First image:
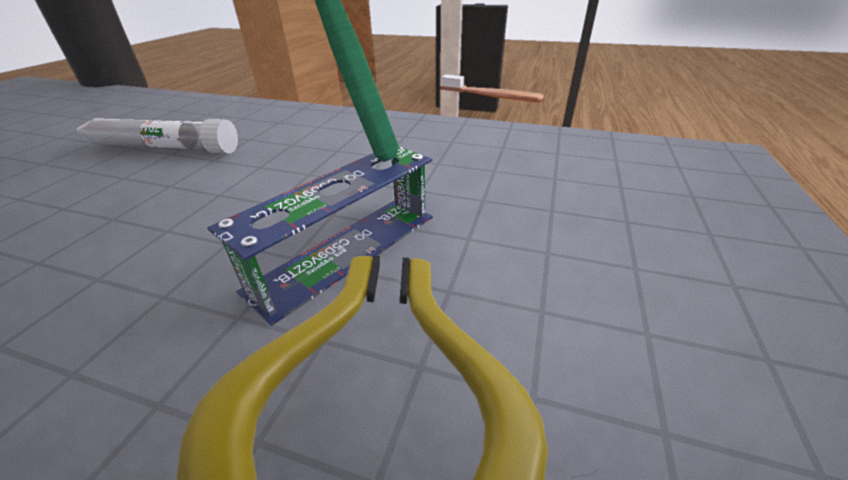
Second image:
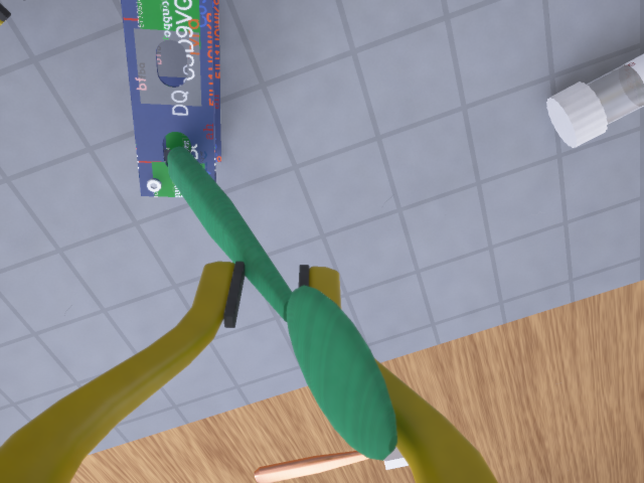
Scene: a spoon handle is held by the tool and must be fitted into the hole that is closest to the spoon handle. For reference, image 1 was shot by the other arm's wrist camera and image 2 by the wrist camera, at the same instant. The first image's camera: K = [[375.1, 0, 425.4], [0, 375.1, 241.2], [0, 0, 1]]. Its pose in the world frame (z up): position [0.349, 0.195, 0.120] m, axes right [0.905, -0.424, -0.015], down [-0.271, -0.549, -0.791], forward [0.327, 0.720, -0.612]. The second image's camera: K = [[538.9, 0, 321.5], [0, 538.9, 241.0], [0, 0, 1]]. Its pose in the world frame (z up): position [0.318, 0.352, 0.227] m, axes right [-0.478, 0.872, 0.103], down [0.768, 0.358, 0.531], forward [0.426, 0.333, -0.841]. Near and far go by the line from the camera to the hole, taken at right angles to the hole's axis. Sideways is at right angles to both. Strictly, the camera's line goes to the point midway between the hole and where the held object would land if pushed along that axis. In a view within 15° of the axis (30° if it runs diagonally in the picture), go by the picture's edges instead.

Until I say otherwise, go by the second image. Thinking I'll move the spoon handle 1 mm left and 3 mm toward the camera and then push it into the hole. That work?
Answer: No. Swing the spoon handle's back end 19° left and 11° away from the camera, pivoting on its leading end. Then make that move, and guide it straight in.

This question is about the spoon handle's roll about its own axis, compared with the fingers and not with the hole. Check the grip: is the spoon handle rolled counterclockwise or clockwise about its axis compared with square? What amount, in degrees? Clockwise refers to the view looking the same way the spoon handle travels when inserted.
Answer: counterclockwise, 1°
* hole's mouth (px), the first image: [385, 162]
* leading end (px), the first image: [389, 158]
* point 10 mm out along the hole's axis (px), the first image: [383, 143]
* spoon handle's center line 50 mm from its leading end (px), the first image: [348, 52]
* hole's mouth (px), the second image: [177, 152]
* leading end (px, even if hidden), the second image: [177, 161]
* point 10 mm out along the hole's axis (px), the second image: [173, 163]
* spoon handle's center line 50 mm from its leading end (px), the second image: [219, 216]
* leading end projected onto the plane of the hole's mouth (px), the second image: [177, 160]
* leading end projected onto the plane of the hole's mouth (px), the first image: [390, 160]
